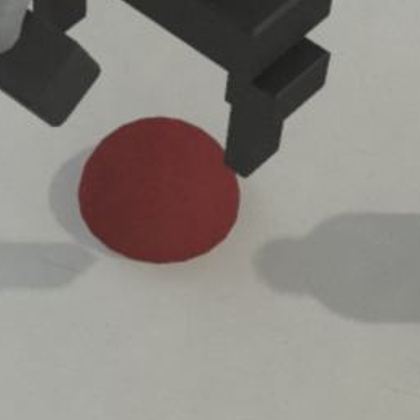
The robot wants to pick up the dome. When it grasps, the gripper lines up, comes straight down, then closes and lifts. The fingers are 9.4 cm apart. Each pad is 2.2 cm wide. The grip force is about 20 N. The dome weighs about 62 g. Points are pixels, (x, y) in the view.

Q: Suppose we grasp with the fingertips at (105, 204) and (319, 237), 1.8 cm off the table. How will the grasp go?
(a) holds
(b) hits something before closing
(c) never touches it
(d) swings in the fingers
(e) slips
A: b
